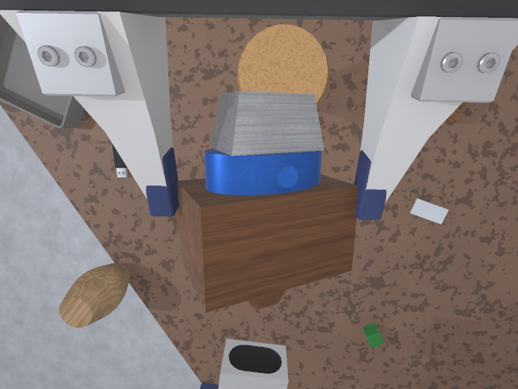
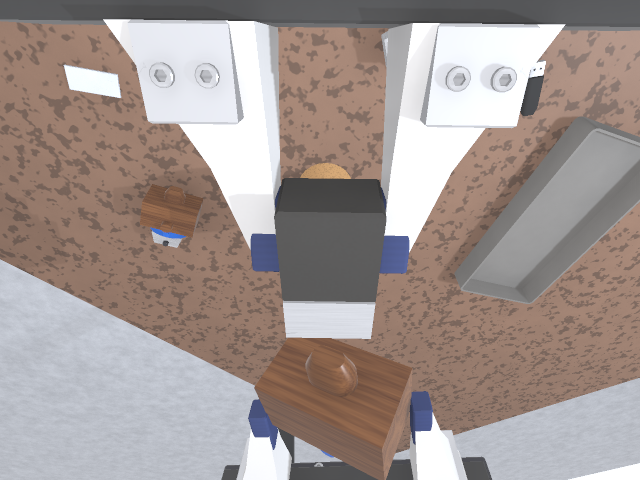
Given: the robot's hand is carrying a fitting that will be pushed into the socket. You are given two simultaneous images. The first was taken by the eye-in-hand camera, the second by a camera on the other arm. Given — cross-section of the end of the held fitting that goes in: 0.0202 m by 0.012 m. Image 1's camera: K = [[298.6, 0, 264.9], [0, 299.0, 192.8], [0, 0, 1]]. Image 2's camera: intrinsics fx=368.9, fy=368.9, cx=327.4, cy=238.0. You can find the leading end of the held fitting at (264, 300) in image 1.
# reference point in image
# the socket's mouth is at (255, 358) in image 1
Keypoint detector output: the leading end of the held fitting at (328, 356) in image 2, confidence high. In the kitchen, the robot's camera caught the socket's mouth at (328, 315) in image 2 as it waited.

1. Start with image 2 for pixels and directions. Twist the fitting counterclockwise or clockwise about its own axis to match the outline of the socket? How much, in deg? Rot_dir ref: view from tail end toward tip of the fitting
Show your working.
Across its tip, its midline runs from (313, 350) to (343, 362)
Matched to the socket, that would run from (310, 357) to (345, 355)
So it's rolled about 27° counterclockwise
Answer: clockwise, 27°
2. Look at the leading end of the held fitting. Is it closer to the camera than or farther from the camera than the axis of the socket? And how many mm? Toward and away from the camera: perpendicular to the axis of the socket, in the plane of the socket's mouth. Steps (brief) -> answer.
Image 2: tip at (328, 356), socket at (328, 315)
Image 1: tip at (264, 300), socket at (255, 358)
Let g be the gap along the axis, d the offset away from image 2's camera, and s the offset to the right in image 2
s ≈ -0.1 mm
In image 2 it looks 14.5 mm out along the axis: 0.64 g - 0.77 d = 14.5
In image 1 it looks 19.2 mm out along the axis: 0.71 g + 0.7 d - 0.07 s = 19.2
Solving: g = 25.1 mm, d = 2.0 mm
Answer: farther, 2.0 mm
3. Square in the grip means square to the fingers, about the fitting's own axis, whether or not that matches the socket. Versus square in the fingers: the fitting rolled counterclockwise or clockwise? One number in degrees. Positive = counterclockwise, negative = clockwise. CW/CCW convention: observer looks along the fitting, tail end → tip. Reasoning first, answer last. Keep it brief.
Across its tip, its midline runs from (313, 350) to (343, 362)
Square in the fingers, that would run from (310, 357) to (345, 355)
So it's rolled about 27° counterclockwise
Answer: 27
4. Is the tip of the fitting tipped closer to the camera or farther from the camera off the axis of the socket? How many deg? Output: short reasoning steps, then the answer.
Tip at (328, 356)
50 mm back along its center line: (342, 420)
If it were straight, that would be at (327, 421)
The difference has a component of 0.8 px farther from the camera
At about 2.27 px/mm, that's 0.8 / 2.27 = 0.4 mm
Its tail end leans asin(0.4 / 50) = 0° that way
Answer: 0°
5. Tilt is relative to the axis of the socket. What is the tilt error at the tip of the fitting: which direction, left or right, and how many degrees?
Left, 8°
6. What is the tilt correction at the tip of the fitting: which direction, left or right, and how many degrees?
Right, 8°
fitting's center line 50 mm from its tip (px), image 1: (266, 169)
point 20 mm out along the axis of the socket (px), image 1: (262, 315)
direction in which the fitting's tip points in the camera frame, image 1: [-0.01, 0.96, 0.27]
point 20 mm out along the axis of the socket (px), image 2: (328, 353)
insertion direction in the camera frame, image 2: [0.01, -0.78, -0.62]
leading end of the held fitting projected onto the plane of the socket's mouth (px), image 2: (328, 311)
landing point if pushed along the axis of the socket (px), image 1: (255, 354)
